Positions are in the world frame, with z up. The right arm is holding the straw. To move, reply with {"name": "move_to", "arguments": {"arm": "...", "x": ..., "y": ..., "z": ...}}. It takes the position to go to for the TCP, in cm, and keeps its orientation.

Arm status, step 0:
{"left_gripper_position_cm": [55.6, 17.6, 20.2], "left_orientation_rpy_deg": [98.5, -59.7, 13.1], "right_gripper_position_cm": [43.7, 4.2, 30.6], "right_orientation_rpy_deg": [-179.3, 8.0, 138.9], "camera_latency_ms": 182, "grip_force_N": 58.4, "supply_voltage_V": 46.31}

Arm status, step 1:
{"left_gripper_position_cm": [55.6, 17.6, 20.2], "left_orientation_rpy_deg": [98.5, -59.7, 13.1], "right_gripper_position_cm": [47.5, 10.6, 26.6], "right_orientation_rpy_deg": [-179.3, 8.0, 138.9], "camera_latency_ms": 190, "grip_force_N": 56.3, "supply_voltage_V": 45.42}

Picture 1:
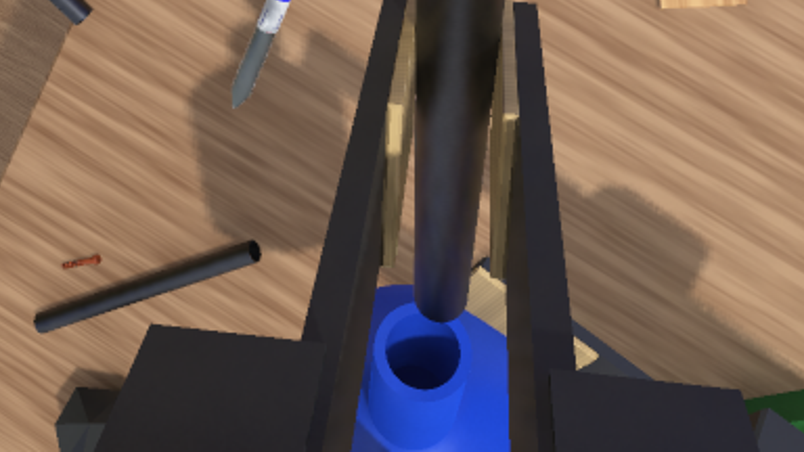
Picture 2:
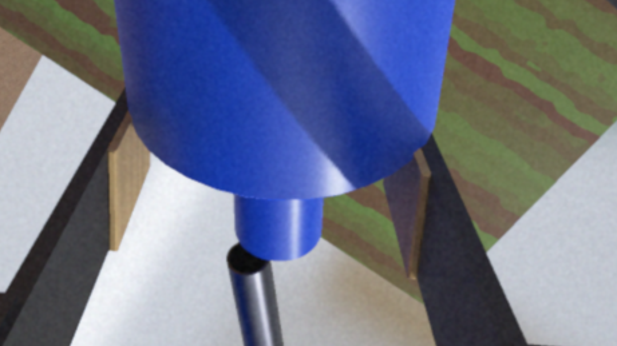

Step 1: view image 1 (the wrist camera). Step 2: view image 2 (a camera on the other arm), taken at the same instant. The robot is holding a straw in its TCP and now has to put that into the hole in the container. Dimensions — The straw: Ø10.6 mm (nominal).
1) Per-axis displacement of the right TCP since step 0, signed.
[3.8, 6.4, -4.0]
